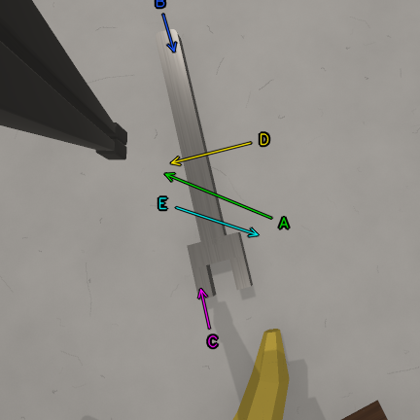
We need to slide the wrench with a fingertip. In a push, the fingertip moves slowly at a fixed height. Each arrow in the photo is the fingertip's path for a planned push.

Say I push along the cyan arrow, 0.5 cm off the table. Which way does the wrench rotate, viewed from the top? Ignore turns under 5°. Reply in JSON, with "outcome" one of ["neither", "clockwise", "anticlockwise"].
{"outcome": "anticlockwise"}
